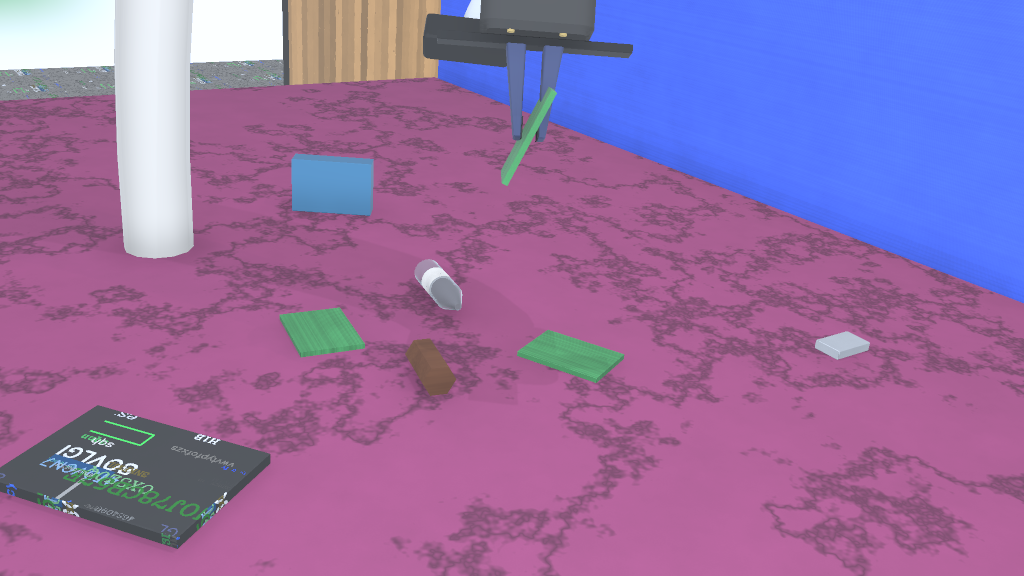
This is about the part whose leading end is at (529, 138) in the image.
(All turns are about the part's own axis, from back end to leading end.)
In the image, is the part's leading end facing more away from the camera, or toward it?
toward

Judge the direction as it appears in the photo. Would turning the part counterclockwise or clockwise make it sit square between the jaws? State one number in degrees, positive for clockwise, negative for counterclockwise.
-24

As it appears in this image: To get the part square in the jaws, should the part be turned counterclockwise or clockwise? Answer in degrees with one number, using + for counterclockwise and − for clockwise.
24
